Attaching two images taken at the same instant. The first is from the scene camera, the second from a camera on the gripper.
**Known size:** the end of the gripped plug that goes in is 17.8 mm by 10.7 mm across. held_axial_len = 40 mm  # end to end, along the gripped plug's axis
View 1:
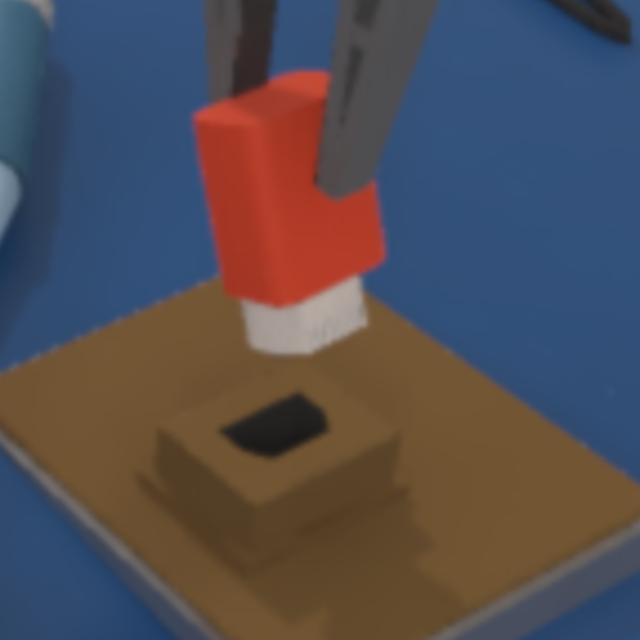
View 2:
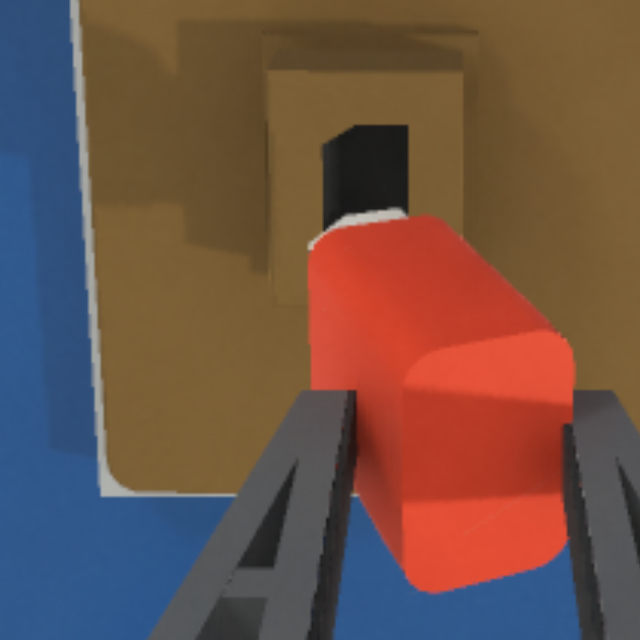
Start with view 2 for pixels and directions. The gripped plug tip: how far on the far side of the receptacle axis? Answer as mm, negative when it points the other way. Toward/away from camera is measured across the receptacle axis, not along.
4.7
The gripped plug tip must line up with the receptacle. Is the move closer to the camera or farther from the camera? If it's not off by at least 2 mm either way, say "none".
closer
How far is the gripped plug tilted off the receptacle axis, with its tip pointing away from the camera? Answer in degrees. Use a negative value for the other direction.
5
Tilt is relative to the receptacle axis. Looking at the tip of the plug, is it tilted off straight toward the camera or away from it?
Away
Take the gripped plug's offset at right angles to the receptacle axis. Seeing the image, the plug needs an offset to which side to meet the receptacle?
The left
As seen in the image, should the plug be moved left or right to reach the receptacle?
Left
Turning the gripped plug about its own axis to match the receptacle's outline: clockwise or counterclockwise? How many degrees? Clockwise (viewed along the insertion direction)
0°
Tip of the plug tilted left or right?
Left
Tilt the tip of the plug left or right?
Right
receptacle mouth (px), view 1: (279, 427)
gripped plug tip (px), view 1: (314, 333)
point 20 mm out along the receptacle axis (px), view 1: (293, 333)
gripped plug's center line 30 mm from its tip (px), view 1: (285, 158)
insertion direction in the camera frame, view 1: [0.04, 0.74, 0.67]
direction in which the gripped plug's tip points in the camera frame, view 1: [0.25, 0.88, 0.40]
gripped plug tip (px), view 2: (355, 287)
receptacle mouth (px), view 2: (365, 192)
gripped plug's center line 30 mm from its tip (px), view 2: (449, 409)
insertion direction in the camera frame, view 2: [0.00, -0.22, 0.98]
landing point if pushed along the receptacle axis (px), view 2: (365, 226)
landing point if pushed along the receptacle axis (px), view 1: (301, 417)
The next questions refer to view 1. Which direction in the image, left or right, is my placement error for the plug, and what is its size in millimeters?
Right, 3.3 mm
